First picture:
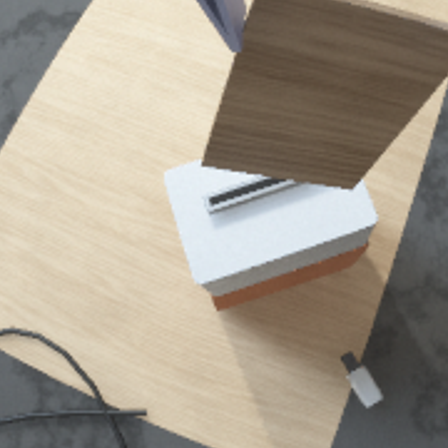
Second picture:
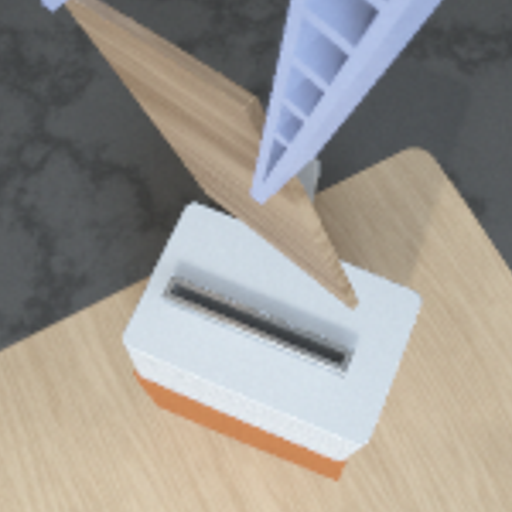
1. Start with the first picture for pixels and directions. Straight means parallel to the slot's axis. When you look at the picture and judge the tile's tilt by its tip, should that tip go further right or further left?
The tip should go further right.
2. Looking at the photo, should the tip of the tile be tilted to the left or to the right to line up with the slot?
To the right.
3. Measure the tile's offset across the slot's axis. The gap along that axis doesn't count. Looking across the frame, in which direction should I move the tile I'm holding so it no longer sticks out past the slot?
To the left.
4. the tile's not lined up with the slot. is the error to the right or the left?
to the right
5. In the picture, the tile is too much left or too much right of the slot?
Too much right
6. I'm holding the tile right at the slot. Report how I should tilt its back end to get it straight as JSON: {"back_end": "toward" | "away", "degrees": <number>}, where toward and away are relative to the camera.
{"back_end": "toward", "degrees": 7}
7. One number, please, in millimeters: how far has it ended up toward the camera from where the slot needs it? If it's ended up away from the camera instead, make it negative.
+12 mm
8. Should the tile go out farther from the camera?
Yes
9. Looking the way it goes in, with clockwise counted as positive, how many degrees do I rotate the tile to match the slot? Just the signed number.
-22
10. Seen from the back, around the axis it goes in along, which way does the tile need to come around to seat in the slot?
Counterclockwise
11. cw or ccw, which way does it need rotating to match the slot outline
ccw
